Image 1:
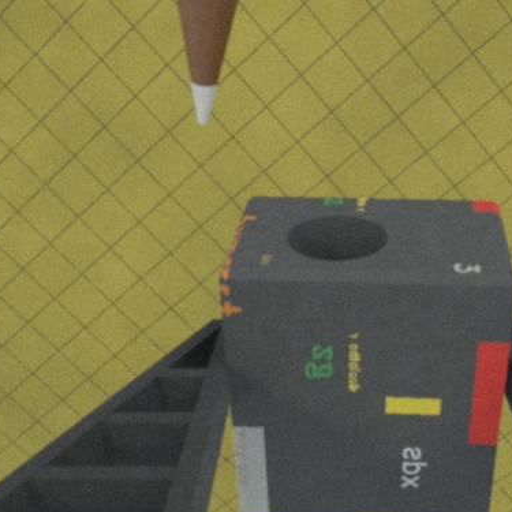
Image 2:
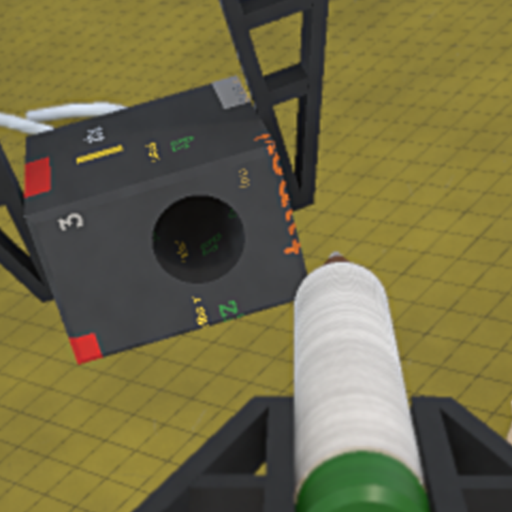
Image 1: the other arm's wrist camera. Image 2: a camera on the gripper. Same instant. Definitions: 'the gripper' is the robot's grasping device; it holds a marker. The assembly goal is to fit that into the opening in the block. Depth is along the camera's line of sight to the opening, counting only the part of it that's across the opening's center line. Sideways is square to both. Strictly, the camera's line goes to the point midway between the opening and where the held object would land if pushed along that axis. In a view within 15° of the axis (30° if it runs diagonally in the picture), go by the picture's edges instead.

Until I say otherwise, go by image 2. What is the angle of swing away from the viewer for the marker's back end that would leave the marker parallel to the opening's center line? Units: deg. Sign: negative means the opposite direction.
8.0

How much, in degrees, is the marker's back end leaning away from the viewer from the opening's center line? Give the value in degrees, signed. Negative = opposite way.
-8.0

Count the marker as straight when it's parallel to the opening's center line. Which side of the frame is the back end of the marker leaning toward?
Left

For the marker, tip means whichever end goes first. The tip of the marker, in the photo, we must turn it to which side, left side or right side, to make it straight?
left
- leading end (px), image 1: (202, 122)
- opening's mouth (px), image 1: (337, 237)
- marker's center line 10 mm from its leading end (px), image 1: (205, 50)
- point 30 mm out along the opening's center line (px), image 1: (336, 16)
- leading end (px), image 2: (335, 255)
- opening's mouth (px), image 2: (198, 239)
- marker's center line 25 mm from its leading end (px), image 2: (341, 310)
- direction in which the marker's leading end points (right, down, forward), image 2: [0.01, -0.40, 0.92]
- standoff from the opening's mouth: 16 mm
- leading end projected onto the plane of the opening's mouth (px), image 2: (315, 219)
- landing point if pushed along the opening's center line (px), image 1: (212, 227)

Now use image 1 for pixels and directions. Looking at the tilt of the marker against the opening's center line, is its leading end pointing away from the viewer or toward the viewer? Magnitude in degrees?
8.1° away

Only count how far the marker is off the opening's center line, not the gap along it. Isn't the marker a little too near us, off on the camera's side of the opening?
No

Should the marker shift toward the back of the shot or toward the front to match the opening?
Toward the front
